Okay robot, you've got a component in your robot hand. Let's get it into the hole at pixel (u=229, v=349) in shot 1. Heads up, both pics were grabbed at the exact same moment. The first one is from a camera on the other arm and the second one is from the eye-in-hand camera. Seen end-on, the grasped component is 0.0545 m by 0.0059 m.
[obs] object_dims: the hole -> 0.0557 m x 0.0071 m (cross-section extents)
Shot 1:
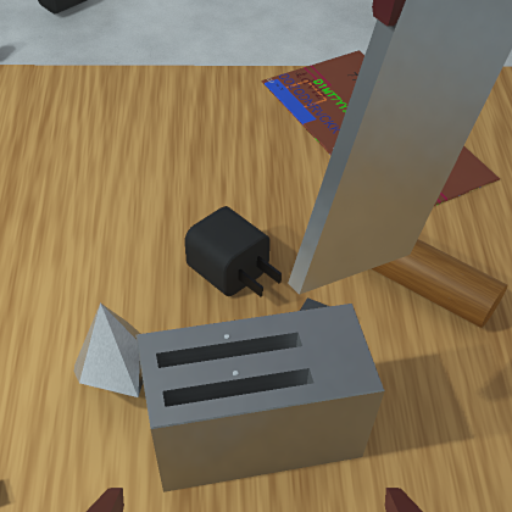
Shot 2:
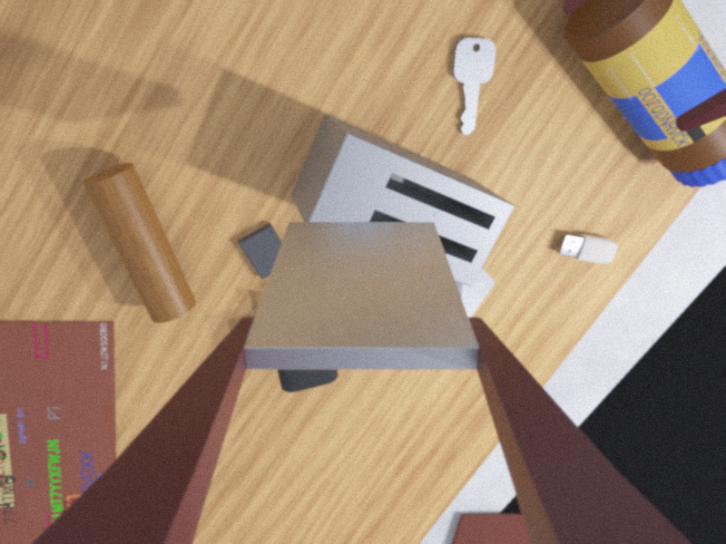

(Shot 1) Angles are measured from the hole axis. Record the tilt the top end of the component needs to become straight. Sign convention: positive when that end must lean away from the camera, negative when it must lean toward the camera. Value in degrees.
-8°
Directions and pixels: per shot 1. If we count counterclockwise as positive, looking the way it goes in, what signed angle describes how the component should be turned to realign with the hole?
-25°
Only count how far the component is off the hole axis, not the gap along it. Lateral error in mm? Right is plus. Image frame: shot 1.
41 mm
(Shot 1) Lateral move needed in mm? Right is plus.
-41 mm
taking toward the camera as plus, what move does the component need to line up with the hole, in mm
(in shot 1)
+12 mm
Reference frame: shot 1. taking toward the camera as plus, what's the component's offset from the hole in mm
-12 mm
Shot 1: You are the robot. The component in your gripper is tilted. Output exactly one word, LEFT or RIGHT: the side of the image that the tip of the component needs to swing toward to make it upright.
RIGHT
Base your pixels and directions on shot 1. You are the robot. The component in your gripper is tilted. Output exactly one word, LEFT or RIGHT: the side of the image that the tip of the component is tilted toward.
LEFT
